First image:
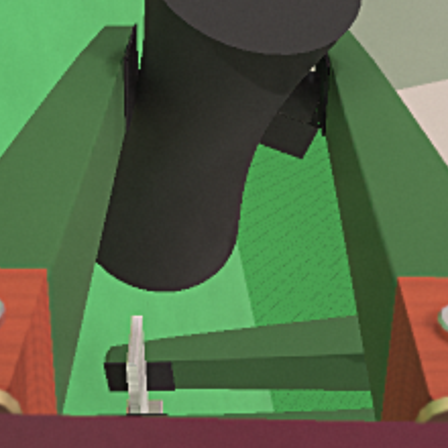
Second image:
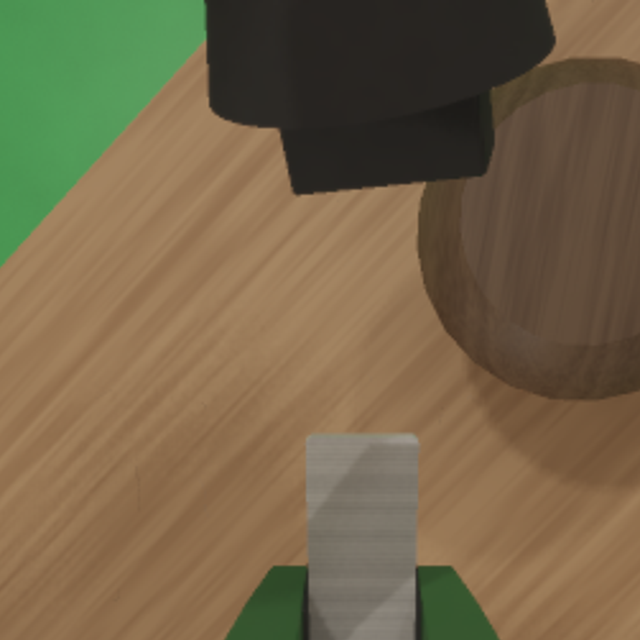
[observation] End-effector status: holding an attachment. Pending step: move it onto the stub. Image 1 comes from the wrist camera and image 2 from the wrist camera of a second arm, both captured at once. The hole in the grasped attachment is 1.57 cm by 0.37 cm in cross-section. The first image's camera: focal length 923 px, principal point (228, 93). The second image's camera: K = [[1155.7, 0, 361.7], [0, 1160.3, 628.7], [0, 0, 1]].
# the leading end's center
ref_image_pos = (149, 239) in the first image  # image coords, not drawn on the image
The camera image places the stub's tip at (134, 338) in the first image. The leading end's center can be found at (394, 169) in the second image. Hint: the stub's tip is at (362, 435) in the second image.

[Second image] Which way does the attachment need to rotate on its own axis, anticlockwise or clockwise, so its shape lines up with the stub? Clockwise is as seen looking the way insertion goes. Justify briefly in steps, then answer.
Across its leading end, its midline runs from (301, 179) to (491, 159)
Matched to the stub, that would run from (299, 187) to (491, 151)
So it's rolled about 12° clockwise
Answer: anticlockwise
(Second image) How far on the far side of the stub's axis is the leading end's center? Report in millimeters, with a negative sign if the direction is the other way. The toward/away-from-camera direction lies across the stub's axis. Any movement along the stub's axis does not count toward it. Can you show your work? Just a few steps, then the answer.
The second image: leading end at (394, 169), stub at (362, 435)
The first image: leading end at (149, 239), stub at (134, 338)
Let g be the gap along the axis, d the offset away from the second image's camera, and s the offset to the right in the second image
s ≈ 3.7 mm
In the second image it looks 29.5 mm out along the axis: 0.96 g + 0.29 d = 29.5
In the first image it looks 5.2 mm across the axis (right is positive): -0.99 d + 0.17 s = 5.2
Solving: g = 32.1 mm, d = -4.6 mm
Answer: -4.6
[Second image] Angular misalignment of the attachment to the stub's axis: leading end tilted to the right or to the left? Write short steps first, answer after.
Leading end at (394, 169)
10 mm back along its center line: (380, 76)
If it were straight, that would be at (395, 71)
The difference has a component of 15.6 px to the left
At about 9.26 px/mm, that's 15.6 / 9.26 = 1.7 mm
Its back end leans asin(1.7 / 10) = 10° that way, so its leading end points to the right
Answer: right
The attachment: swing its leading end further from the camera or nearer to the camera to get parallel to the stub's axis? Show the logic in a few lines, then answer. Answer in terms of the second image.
If it were straight, the attachment would be seen about 85° from end-on
It's seen about 71° from end-on
Its back end leans 85 - 71 = 14° nearer to the camera, so its leading end points further from the camera
Answer: nearer
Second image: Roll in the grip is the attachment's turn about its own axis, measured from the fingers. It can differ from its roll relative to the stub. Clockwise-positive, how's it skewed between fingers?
+13°
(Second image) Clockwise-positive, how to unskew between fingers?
-13°
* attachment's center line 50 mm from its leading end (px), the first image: (201, 104)
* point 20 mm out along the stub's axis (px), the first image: (130, 286)
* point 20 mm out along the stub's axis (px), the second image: (362, 275)
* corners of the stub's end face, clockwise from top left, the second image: (310, 434), (413, 434), (413, 437), (310, 437)
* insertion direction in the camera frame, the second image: [0.00, 0.89, 0.45]
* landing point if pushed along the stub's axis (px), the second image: (391, 446)
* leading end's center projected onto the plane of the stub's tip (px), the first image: (154, 326)
